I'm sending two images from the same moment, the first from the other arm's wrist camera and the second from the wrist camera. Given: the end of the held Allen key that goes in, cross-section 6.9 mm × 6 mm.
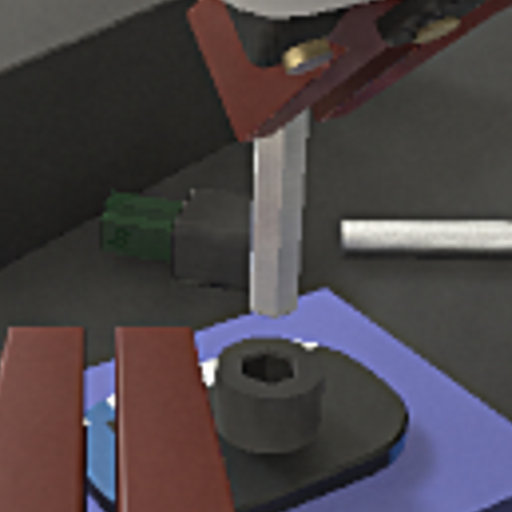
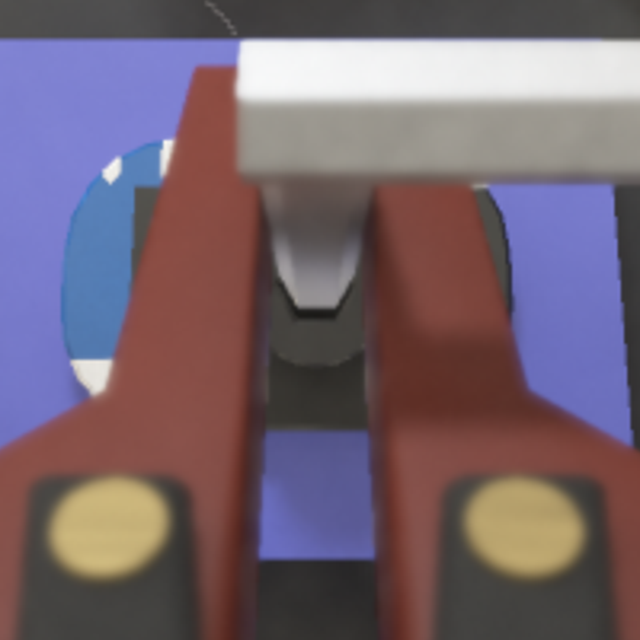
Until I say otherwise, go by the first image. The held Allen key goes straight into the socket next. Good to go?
Yes. It's lined up and straight, so slide it straight in.
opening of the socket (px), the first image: x=269, y=366
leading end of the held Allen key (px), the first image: x=272, y=306
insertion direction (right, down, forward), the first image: [0.02, 0.88, 0.47]
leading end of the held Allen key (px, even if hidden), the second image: x=316, y=274
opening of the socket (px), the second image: x=316, y=285
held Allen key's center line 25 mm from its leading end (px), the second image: x=316, y=238
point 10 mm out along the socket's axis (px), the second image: x=316, y=273
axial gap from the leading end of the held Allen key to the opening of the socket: 10 mm
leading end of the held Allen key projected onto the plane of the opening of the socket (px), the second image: x=316, y=285
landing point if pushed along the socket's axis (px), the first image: x=269, y=366
